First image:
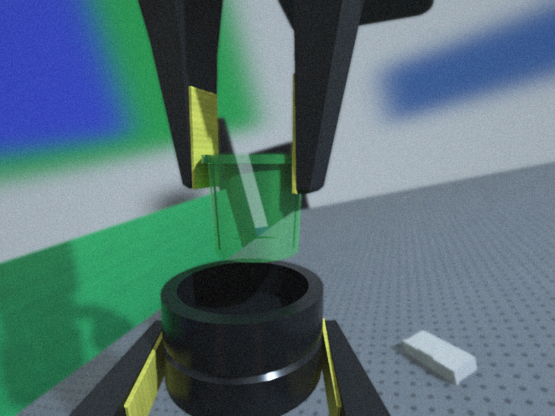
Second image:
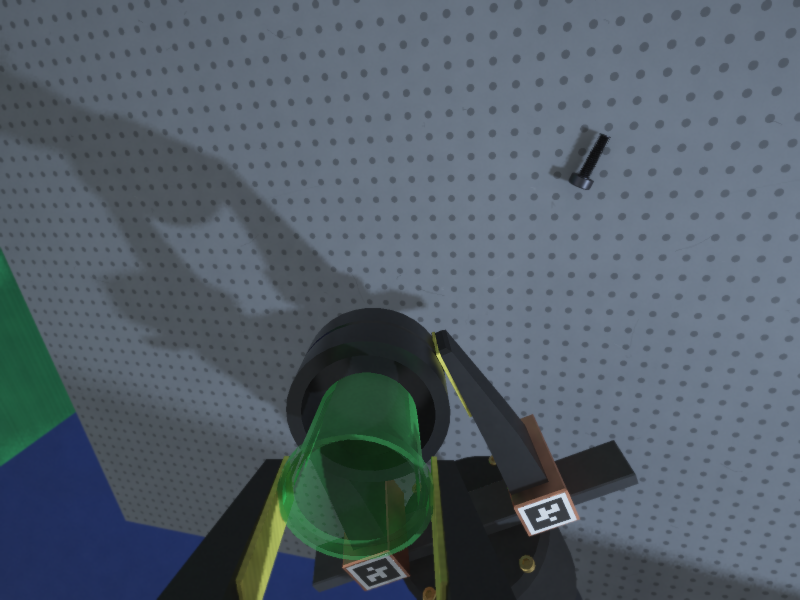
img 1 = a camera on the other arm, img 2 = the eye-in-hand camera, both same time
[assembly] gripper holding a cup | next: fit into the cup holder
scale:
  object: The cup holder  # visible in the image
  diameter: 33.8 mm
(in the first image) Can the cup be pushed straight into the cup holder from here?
No. Move the cup 4.2 mm to the near side. Then slide it straight in.
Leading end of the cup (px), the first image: [256, 249]
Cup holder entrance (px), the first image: [244, 283]
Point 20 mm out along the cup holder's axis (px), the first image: [243, 207]
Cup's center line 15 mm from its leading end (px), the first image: [256, 194]
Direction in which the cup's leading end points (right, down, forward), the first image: [0.00, 0.99, 0.14]
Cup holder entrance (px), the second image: [368, 415]
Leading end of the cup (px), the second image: [368, 415]
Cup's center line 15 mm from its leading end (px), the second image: [361, 460]
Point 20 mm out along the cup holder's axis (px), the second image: [359, 472]
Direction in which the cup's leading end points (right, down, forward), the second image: [0.01, -0.33, 0.95]
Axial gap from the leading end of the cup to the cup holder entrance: 7.9 mm
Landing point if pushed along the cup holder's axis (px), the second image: [370, 397]
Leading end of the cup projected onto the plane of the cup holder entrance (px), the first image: [257, 276]
